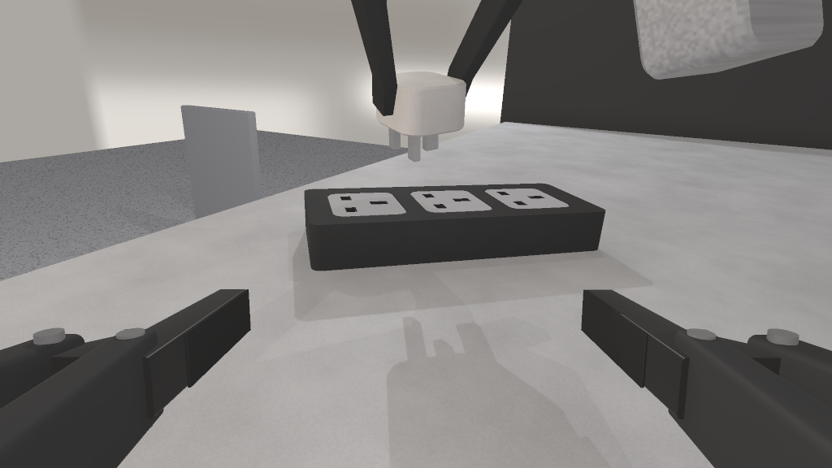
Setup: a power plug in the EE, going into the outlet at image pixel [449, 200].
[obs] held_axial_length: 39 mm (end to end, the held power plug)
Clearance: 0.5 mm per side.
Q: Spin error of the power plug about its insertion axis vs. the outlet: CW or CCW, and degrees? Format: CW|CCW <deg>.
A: CCW 15
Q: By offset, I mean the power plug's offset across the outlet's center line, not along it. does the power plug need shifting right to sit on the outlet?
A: yes
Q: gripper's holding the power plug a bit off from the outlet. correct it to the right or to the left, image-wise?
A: to the right
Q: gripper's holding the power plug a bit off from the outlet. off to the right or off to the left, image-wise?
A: to the left
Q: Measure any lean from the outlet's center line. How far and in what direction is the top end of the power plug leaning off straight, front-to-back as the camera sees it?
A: 9° toward the camera
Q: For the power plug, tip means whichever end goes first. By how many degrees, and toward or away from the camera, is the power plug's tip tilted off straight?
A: 9 degrees, away from the camera.
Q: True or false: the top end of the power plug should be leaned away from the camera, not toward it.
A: True
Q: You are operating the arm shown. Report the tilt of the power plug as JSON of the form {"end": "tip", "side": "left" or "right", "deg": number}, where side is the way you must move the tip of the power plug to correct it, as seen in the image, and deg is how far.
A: {"end": "tip", "side": "left", "deg": 2}
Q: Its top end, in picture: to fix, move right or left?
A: right
